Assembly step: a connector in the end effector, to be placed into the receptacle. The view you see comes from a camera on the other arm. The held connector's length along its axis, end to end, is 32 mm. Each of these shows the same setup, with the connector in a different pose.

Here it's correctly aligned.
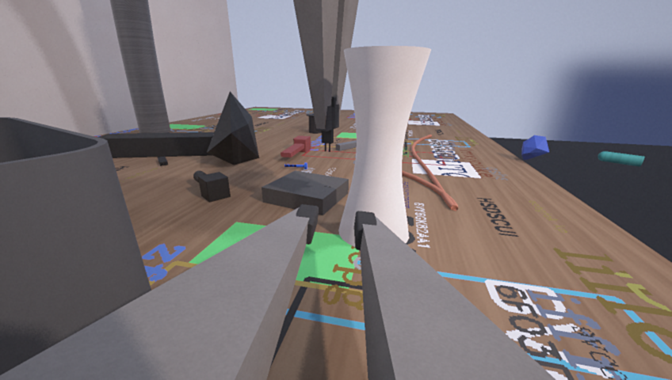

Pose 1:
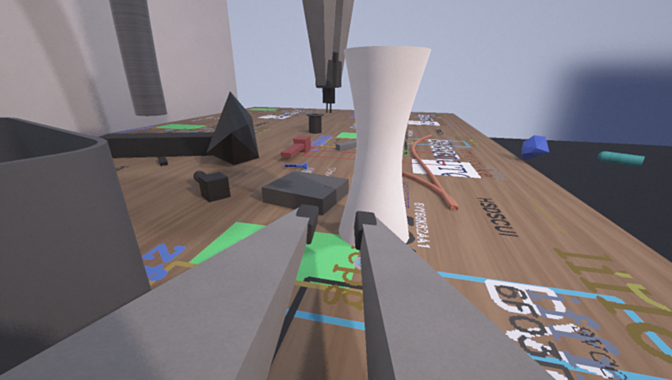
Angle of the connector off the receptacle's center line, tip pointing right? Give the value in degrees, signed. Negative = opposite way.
0
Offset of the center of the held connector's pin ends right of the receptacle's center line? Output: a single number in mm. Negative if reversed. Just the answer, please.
1
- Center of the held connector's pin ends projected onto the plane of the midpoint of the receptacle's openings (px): (328,186)
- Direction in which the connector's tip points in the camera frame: [-0.01, 0.92, 0.38]

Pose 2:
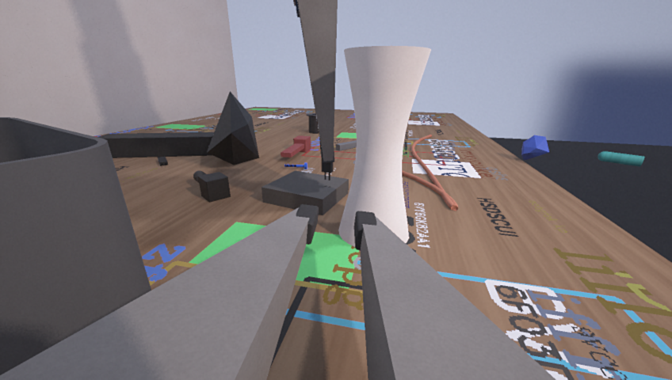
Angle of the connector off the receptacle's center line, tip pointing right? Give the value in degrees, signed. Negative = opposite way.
0
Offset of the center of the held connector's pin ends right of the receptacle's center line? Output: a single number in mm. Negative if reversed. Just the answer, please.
0
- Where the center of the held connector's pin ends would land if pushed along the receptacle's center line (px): (327,186)
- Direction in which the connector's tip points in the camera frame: [-0.01, 0.92, 0.38]

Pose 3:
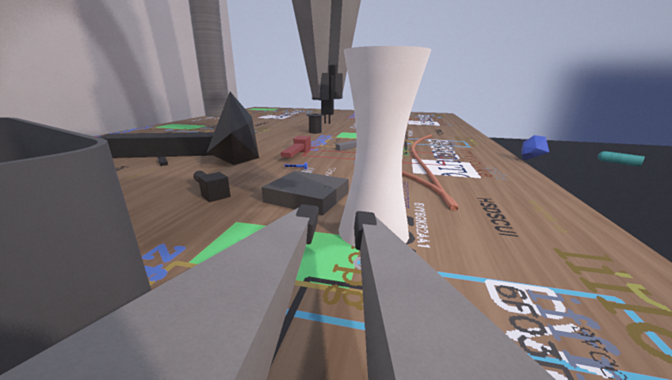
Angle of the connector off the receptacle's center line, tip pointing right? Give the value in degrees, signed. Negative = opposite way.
0
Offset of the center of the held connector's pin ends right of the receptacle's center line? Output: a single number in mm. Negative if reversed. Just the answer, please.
0
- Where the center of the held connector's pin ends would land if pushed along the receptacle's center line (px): (327,186)
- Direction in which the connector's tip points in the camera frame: [-0.01, 0.92, 0.38]

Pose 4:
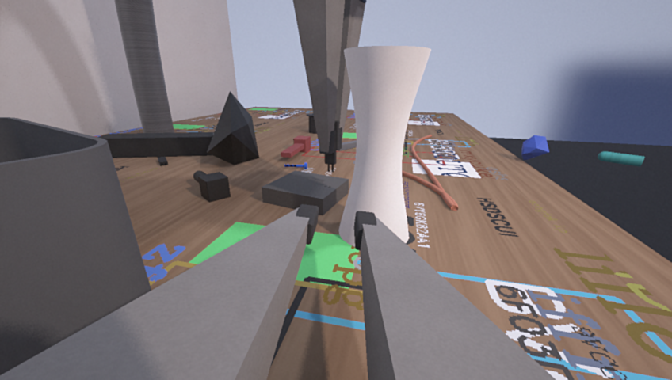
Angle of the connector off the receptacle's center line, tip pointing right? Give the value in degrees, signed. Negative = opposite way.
1
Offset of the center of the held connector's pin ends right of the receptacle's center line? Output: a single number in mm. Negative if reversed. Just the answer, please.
2
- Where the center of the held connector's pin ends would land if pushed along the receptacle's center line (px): (330,184)
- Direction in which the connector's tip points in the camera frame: [0.00, 0.94, 0.34]

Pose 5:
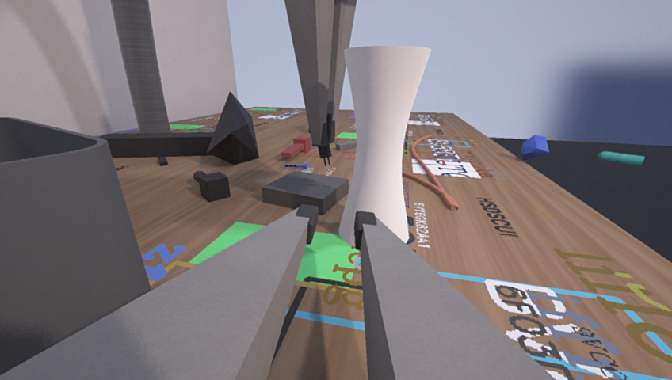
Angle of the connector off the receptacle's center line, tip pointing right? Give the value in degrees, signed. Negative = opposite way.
12
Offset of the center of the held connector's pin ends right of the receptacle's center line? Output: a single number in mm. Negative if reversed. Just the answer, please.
0
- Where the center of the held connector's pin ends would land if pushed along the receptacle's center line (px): (327,185)
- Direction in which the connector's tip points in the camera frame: [0.20, 0.96, 0.21]

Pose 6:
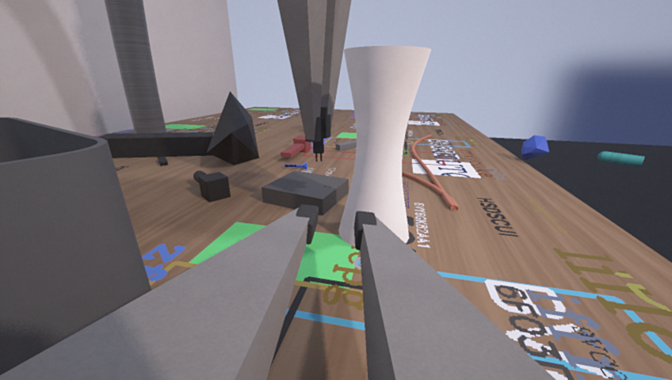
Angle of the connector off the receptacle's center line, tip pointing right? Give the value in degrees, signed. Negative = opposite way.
2
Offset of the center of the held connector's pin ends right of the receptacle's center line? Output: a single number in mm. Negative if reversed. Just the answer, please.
-6
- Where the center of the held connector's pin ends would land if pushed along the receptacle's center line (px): (319,187)
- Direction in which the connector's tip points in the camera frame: [0.02, 0.94, 0.34]

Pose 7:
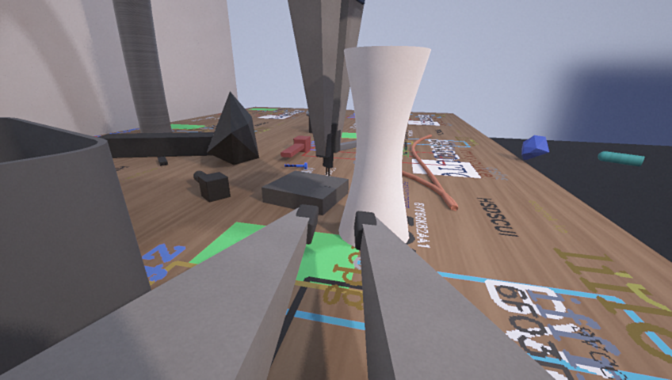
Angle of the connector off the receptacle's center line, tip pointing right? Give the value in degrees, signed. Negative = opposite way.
-1
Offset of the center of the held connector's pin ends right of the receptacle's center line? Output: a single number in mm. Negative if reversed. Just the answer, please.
0
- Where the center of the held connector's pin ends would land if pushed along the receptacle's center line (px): (327,186)
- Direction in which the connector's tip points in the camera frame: [-0.03, 0.94, 0.35]
